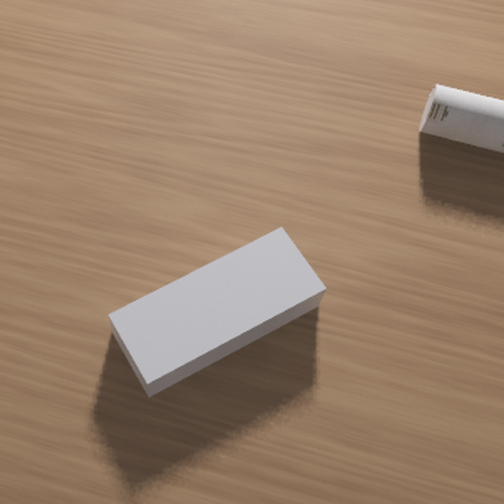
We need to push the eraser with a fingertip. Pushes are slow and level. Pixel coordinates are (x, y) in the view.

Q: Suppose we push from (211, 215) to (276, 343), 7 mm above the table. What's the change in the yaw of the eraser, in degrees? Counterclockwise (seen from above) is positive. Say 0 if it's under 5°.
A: -59
